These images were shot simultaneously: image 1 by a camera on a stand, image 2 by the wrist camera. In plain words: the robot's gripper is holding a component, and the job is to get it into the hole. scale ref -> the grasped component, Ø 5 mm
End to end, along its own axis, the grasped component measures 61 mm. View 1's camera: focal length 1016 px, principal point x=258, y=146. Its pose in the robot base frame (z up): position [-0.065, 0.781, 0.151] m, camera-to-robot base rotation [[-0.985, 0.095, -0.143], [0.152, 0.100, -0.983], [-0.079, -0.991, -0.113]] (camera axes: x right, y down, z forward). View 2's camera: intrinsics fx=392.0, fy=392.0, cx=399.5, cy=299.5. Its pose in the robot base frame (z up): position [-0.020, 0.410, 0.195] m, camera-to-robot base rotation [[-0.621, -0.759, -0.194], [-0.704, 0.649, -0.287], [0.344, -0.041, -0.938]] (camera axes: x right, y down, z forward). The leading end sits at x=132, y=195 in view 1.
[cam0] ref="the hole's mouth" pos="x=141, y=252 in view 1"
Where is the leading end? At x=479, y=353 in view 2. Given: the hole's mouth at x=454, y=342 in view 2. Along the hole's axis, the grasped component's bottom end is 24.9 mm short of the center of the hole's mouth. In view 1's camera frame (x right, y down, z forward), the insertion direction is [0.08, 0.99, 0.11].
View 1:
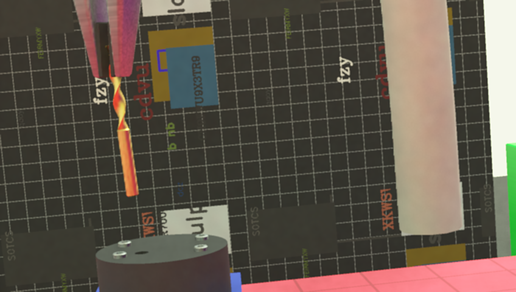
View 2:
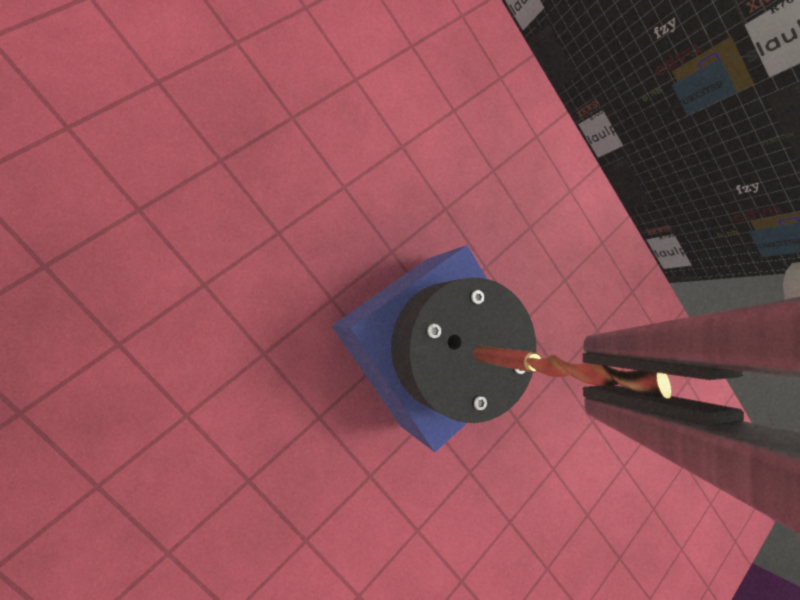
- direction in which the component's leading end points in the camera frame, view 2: [-0.28, 0.05, 0.96]
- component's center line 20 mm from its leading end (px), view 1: x=125, y=147
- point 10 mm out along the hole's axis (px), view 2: x=468, y=343
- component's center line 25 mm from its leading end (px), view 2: x=527, y=361
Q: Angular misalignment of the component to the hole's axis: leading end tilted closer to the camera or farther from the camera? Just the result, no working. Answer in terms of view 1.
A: farther
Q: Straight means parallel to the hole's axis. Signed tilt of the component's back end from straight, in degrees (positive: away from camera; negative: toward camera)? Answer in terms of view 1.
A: -2°
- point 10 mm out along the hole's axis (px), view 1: x=139, y=229
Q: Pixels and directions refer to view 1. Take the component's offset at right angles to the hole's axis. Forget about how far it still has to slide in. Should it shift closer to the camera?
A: No
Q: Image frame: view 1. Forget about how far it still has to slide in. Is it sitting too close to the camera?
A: Yes
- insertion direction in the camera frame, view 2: [-0.34, 0.04, 0.94]
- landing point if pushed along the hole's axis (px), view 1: x=138, y=255
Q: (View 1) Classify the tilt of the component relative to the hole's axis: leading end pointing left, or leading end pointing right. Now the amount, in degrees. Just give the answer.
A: 3 deg right
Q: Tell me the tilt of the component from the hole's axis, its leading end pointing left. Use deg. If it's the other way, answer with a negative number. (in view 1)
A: -3
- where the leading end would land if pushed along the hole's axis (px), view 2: x=443, y=347
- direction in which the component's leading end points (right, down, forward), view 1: [0.12, 0.98, 0.16]
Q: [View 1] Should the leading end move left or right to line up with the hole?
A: right
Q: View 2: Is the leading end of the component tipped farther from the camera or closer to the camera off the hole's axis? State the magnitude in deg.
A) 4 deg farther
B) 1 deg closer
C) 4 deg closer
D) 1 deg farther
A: A
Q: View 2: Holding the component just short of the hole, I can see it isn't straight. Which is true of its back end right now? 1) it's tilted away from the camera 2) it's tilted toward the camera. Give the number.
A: 2
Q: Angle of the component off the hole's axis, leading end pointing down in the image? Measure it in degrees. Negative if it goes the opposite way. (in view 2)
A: 0
